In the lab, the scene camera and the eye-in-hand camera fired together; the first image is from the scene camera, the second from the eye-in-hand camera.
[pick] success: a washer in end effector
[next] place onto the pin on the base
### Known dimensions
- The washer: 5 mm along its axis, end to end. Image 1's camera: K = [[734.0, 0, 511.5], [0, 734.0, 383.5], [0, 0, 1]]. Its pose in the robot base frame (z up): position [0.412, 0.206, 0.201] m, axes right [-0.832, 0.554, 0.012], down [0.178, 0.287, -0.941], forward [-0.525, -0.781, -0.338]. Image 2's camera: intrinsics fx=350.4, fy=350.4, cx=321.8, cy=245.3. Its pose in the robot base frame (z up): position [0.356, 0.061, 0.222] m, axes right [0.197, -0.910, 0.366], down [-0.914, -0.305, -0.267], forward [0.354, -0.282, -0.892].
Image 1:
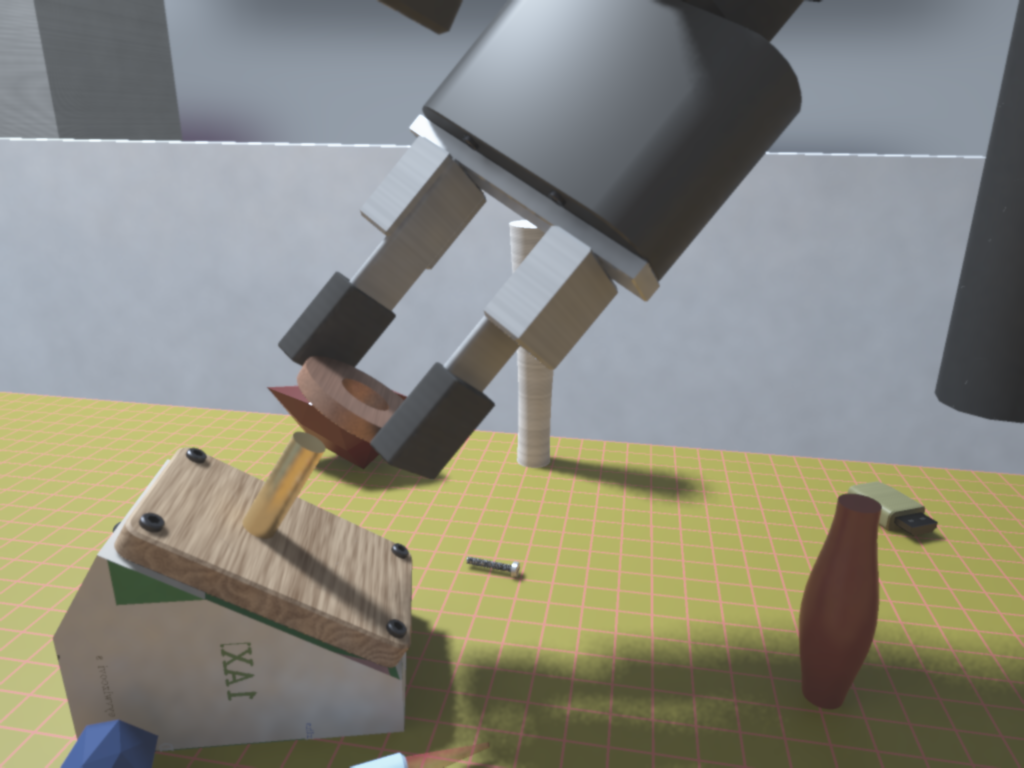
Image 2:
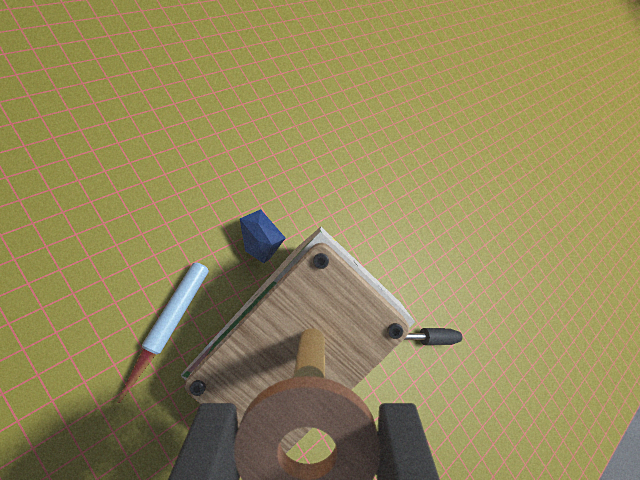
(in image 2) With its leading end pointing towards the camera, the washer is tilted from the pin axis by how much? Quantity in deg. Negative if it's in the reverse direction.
+3
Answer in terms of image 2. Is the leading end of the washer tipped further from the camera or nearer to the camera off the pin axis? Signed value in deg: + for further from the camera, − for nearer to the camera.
-3
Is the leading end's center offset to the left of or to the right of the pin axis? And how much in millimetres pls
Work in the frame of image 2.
right, 0.9 mm
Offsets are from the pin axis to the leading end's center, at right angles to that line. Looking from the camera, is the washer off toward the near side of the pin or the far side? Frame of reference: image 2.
Far side
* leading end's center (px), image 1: (355, 409)
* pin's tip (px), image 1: (309, 442)
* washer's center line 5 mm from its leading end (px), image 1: (365, 395)
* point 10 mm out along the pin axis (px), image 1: (326, 412)
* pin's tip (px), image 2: (308, 381)
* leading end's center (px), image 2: (308, 439)
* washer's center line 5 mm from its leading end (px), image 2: (307, 453)
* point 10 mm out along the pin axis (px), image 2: (307, 400)
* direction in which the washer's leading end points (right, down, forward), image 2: [0.00, -0.18, 0.98]
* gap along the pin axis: 12.0 mm
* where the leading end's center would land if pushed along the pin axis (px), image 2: (309, 412)
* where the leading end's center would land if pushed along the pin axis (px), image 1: (335, 443)
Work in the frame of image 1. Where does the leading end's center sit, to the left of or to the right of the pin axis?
right
